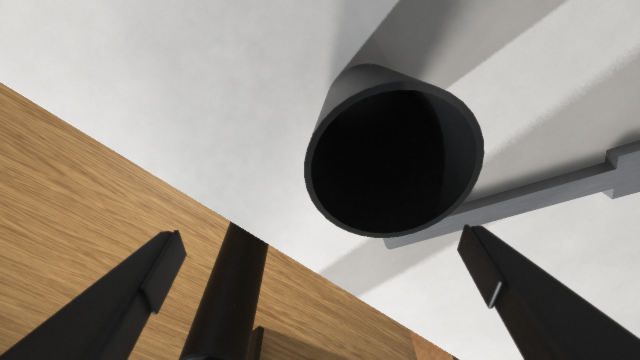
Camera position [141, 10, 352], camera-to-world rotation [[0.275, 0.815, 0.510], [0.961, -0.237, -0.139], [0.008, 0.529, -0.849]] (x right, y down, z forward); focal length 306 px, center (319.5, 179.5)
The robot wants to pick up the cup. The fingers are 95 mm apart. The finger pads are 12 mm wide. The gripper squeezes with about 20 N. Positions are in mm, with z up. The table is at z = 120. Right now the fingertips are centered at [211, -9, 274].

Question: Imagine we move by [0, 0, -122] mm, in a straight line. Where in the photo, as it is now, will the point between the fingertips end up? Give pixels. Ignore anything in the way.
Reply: [319, 115]

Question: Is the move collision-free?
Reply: No.
